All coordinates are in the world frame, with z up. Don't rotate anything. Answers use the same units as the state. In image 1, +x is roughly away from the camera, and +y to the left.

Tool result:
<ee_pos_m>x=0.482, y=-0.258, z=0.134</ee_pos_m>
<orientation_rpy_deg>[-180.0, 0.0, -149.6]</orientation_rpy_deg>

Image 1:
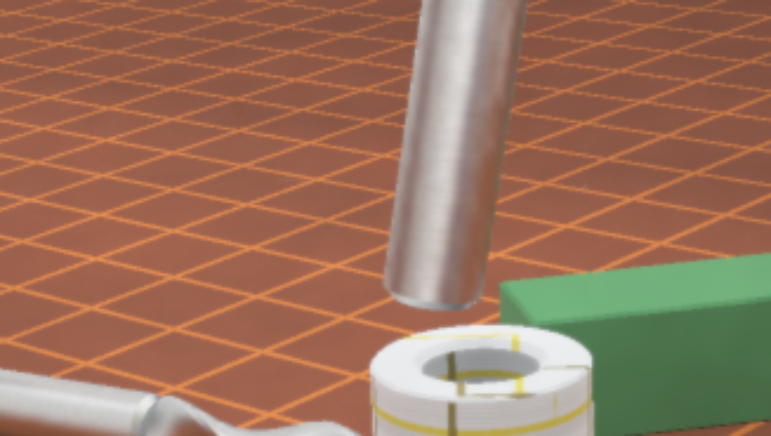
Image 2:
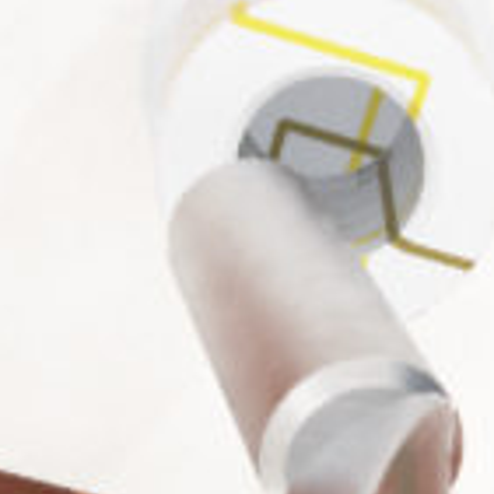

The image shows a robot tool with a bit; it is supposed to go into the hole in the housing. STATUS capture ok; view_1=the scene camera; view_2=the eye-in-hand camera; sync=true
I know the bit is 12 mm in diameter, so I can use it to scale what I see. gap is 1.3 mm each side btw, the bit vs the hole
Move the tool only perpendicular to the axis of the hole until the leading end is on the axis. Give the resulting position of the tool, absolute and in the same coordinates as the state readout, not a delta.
x=0.485, y=-0.264, z=0.134
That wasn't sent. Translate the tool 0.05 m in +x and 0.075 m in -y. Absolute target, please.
x=0.532, y=-0.333, z=0.134
